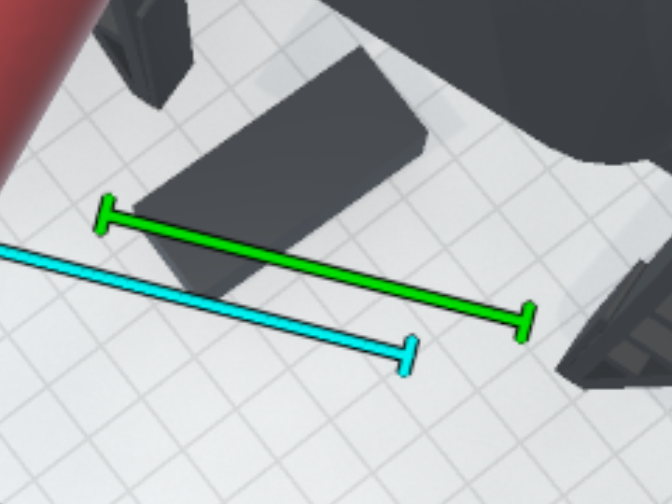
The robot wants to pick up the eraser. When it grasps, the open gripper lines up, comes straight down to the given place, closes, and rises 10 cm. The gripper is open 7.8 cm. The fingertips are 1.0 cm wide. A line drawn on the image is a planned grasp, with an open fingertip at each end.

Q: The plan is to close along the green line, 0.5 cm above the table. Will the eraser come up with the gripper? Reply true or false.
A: true
